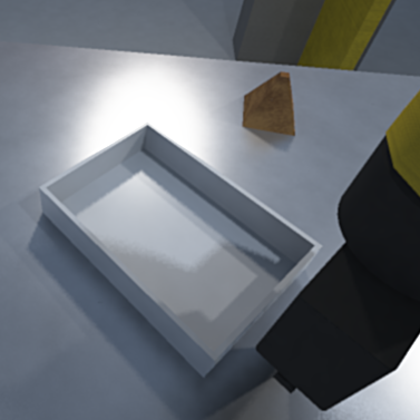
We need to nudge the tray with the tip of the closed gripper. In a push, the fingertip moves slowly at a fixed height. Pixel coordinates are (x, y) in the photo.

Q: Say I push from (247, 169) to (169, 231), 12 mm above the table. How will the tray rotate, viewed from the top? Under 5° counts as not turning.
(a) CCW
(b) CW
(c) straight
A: c
